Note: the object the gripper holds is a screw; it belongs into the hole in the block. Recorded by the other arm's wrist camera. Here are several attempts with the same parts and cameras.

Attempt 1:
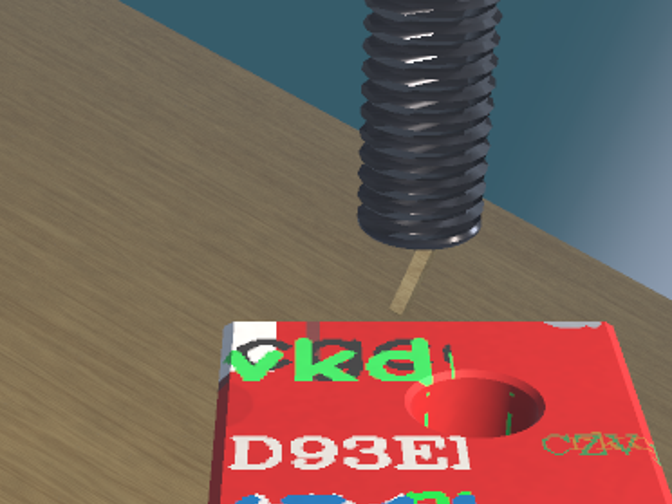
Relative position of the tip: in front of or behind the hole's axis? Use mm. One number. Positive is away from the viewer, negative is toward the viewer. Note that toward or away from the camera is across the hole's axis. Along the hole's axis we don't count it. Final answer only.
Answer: -2.3
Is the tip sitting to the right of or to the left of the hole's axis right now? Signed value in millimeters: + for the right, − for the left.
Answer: -3.2
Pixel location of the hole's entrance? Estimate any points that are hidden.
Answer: (474, 402)

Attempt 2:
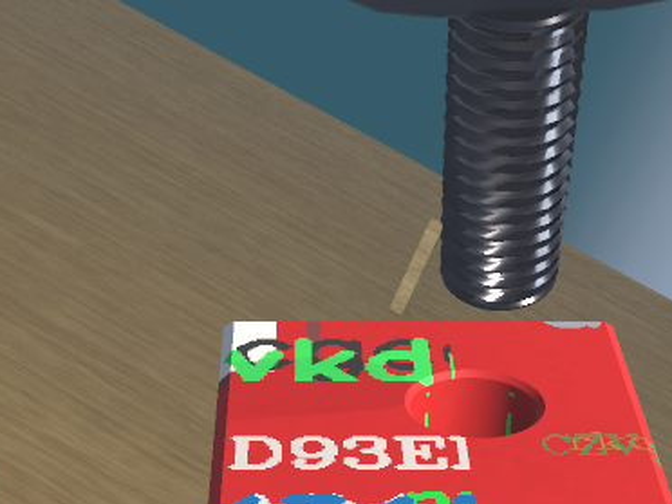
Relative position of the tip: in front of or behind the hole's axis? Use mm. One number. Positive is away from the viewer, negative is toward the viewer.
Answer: 1.1
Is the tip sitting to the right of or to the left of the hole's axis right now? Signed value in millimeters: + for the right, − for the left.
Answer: 0.7
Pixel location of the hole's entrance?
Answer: (474, 402)

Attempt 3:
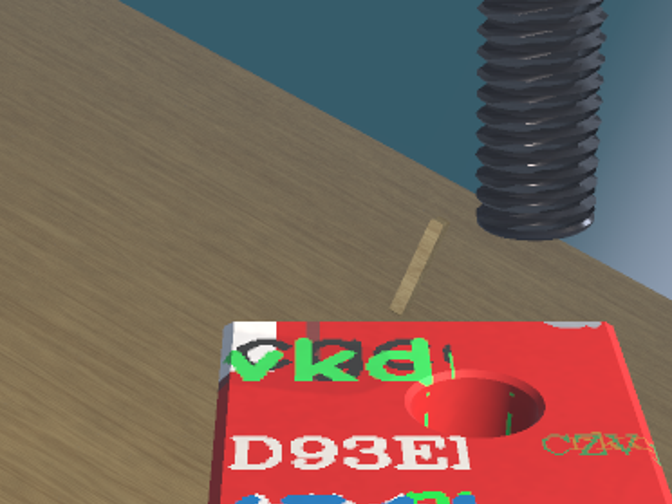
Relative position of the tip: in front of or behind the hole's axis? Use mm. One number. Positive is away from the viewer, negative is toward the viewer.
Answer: 2.4
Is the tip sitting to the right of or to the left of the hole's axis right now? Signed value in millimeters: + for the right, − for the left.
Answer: 2.3
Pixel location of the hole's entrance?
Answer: (474, 402)

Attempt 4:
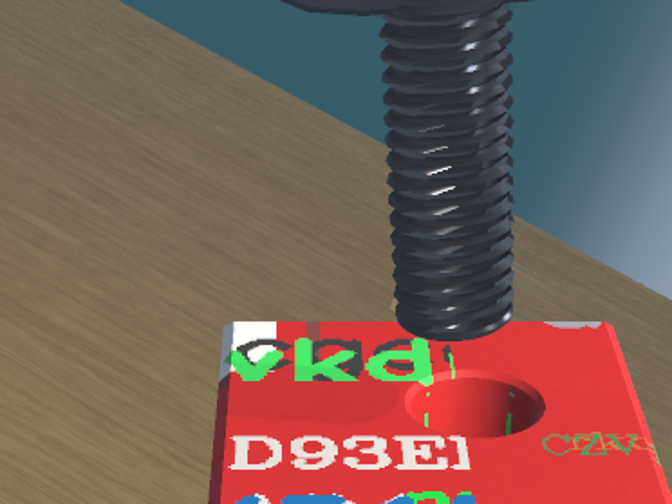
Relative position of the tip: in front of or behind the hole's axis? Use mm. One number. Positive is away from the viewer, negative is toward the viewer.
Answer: -0.4
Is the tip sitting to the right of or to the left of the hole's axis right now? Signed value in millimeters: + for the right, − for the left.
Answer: -1.3
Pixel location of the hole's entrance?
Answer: (474, 402)

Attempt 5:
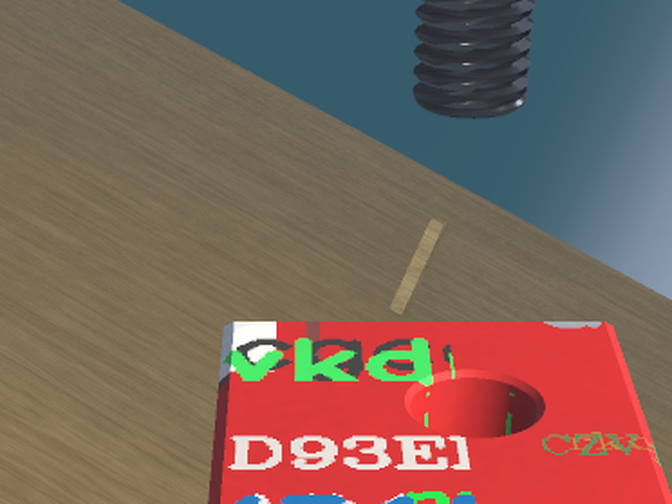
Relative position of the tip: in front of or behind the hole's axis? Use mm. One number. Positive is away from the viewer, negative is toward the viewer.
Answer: 8.7
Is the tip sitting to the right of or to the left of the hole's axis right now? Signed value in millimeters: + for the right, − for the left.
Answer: -1.3
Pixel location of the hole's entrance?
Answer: (474, 402)

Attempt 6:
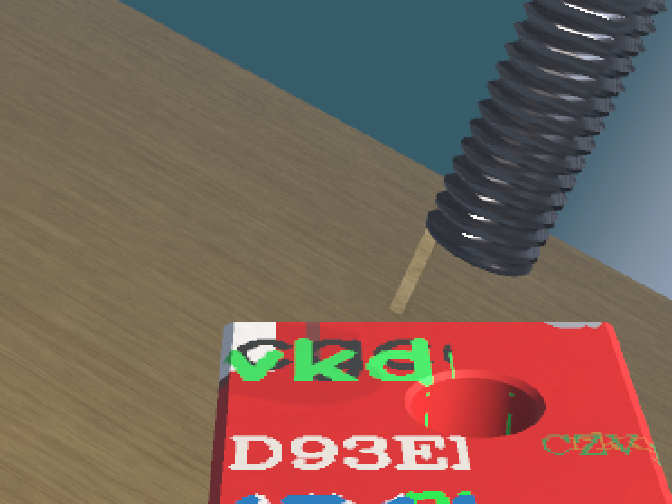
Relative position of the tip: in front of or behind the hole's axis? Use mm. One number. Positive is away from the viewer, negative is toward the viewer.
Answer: 1.2
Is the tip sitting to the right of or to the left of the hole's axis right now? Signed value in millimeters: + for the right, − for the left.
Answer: -0.4
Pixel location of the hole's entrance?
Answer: (474, 402)

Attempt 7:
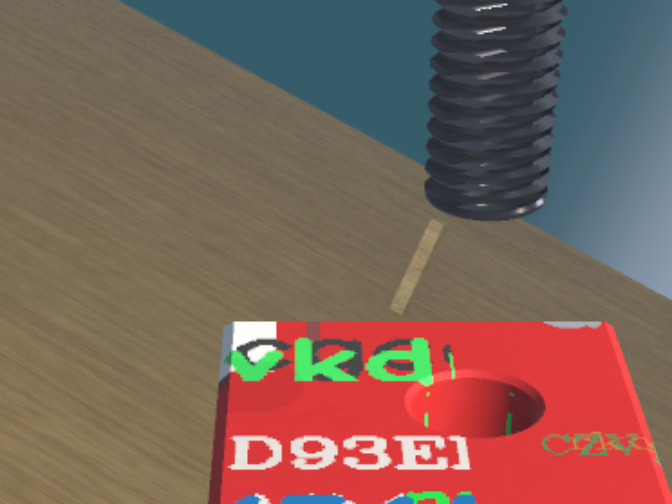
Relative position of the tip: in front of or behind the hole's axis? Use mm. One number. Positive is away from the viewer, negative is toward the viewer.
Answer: -0.2
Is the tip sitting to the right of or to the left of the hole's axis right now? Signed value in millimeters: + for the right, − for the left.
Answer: -0.2
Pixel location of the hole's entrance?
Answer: (474, 402)

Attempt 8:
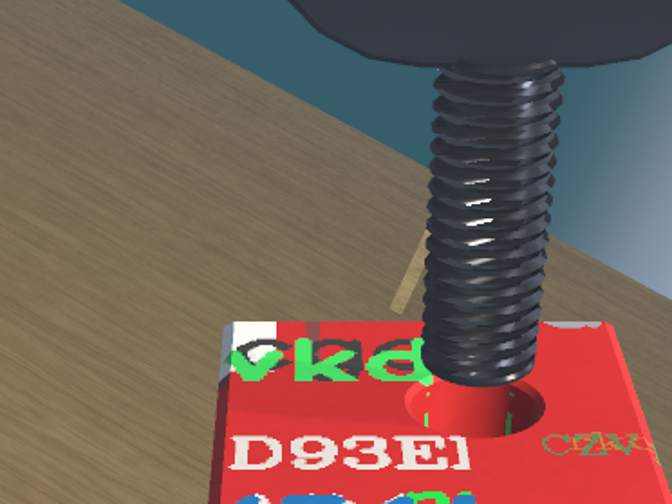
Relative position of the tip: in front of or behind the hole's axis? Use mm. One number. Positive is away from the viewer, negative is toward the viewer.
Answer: 0.0
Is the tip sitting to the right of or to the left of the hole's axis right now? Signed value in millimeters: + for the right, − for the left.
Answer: 0.0
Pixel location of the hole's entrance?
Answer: (474, 402)
